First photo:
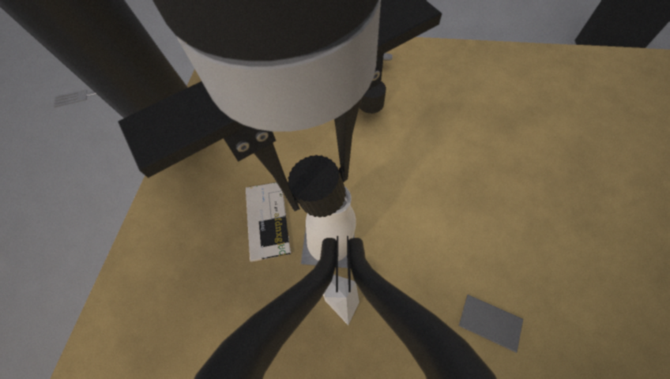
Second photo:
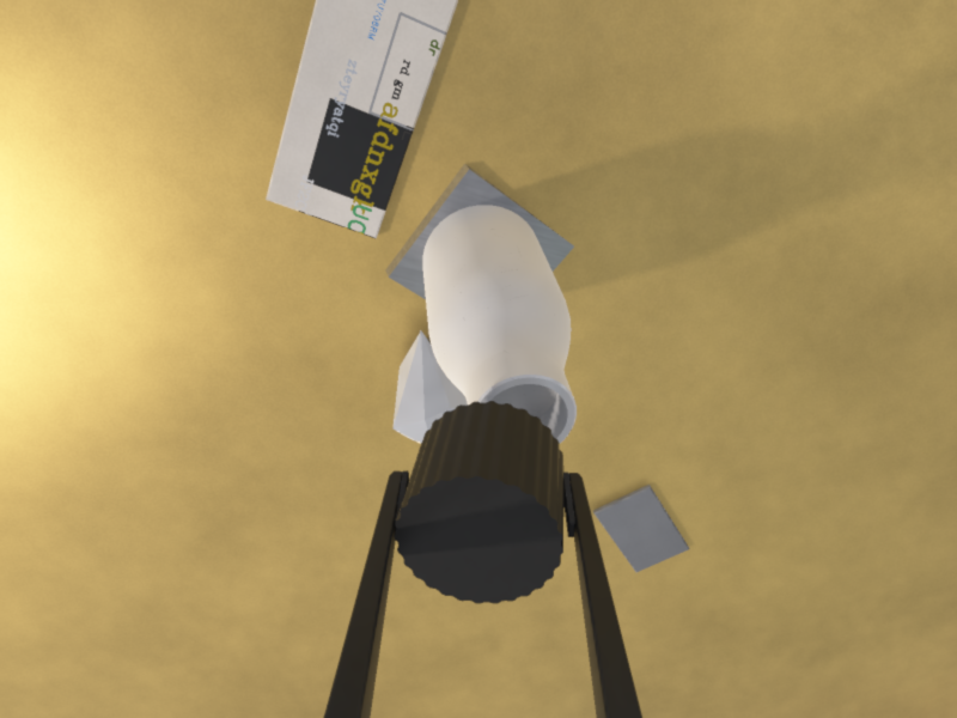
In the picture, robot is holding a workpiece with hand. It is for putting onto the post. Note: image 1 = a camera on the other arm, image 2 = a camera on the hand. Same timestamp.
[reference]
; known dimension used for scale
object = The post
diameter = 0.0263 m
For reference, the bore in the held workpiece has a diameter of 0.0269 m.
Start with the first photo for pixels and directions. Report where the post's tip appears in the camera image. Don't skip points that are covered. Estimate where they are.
(333, 197)
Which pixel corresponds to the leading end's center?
(322, 195)
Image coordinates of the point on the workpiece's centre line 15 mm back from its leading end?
(317, 185)
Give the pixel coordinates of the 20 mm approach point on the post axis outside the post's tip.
(334, 183)
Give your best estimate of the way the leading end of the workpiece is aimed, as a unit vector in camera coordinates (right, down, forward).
[0.17, 0.45, 0.88]
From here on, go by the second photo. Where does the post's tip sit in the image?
(524, 419)
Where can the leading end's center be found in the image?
(491, 462)
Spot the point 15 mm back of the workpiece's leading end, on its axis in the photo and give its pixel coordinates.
(483, 506)
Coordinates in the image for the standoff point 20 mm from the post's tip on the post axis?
(539, 477)
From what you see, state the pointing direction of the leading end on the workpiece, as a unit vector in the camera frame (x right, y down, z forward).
[0.11, -0.47, 0.88]
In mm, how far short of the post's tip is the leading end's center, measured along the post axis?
14 mm
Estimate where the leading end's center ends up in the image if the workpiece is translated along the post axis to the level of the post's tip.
(484, 424)
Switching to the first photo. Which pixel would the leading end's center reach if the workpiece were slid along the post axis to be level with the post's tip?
(322, 204)
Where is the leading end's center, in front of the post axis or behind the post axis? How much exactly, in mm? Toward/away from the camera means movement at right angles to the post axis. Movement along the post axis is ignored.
6 mm in front
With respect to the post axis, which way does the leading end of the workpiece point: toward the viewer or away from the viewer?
Away
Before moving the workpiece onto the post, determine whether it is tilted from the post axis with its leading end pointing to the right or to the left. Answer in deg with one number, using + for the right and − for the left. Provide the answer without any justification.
13
